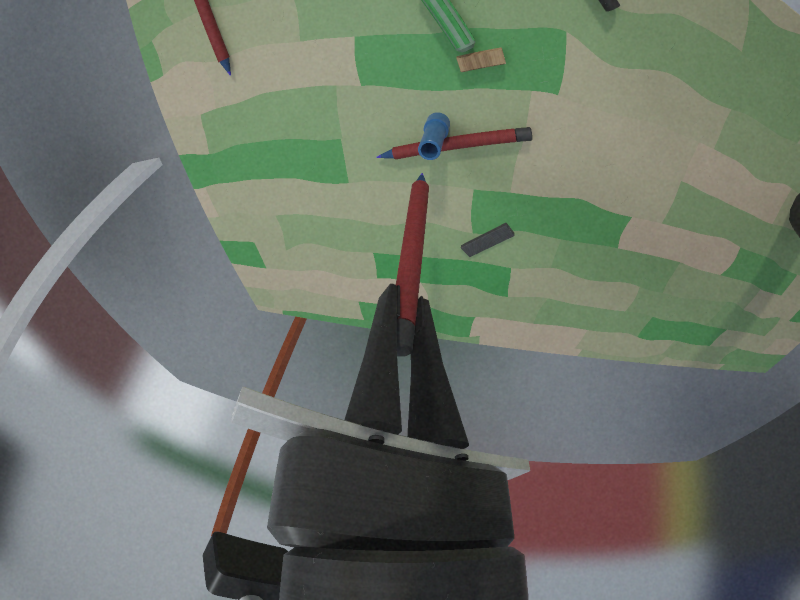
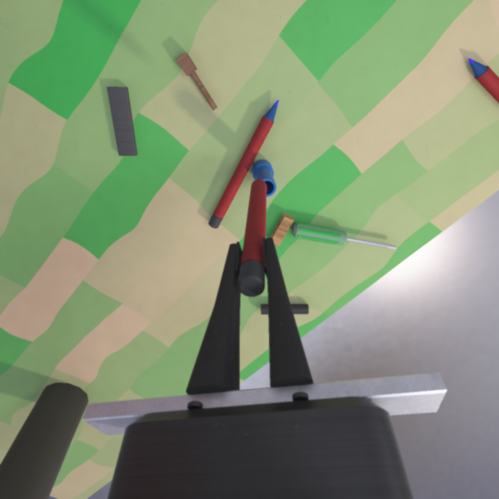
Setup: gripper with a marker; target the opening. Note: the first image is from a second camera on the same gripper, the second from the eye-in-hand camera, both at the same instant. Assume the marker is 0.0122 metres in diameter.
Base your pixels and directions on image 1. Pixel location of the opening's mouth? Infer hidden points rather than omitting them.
(429, 150)
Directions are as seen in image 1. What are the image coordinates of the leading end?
(422, 173)
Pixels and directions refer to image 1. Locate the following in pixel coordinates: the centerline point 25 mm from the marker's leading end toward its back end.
(419, 193)
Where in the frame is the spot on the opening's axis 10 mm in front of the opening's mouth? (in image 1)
(427, 156)
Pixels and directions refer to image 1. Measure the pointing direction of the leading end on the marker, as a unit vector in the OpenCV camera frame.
[0.12, -0.80, 0.58]
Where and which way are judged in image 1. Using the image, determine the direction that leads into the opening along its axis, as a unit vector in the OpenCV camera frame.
[0.21, -0.77, 0.60]
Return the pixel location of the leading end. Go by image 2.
(259, 178)
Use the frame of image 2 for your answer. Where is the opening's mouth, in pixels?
(266, 187)
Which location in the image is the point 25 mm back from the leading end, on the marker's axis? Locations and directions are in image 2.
(258, 190)
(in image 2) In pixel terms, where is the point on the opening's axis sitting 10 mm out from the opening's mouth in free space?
(267, 191)
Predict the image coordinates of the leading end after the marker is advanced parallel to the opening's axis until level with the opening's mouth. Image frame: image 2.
(258, 174)
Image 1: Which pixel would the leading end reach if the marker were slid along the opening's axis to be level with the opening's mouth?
(424, 165)
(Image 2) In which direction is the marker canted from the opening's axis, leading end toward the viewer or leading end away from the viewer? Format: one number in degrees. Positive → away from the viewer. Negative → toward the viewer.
-0.8
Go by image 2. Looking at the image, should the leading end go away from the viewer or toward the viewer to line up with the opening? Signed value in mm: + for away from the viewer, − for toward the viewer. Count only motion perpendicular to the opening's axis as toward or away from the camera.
+13.3
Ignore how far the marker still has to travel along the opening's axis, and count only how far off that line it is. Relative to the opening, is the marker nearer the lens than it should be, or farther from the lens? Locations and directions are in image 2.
Nearer
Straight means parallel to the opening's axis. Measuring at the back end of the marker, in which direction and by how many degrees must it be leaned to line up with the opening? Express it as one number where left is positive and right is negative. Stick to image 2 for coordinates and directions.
-5.6°
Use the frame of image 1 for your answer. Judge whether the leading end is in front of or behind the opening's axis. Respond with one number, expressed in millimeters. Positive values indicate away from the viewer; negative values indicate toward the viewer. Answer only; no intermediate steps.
+14.0
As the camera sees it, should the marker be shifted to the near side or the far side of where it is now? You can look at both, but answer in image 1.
the near side
